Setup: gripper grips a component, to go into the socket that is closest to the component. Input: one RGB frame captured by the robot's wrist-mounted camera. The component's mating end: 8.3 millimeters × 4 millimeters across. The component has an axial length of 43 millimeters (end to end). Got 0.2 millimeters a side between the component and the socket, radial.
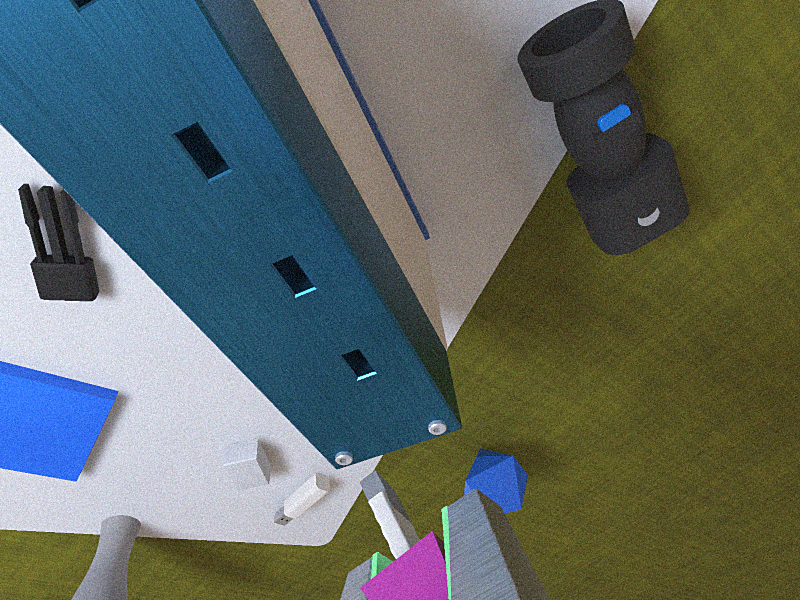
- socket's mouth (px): x=358, y=364
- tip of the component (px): x=376, y=484
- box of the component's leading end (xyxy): [359, 470, 391, 497]
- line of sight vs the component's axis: 53°
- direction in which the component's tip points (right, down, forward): [-0.41, -0.45, 0.79]
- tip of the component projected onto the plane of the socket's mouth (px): x=372, y=390
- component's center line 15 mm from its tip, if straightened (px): x=379, y=558
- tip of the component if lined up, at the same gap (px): x=359, y=458

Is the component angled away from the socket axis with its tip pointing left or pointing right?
left

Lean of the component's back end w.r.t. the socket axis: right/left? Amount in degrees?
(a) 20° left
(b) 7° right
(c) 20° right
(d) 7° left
c

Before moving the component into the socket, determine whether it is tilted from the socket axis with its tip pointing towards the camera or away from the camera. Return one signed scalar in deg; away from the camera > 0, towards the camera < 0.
9

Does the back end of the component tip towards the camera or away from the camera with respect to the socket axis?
towards

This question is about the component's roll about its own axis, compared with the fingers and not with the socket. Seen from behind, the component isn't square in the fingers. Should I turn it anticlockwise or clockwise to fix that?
anticlockwise

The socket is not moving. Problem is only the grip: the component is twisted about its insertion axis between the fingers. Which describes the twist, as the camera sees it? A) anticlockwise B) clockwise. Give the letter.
B

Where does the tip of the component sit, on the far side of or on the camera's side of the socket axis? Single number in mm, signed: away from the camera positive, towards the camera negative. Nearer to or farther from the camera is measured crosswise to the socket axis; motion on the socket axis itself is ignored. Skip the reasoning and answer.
10
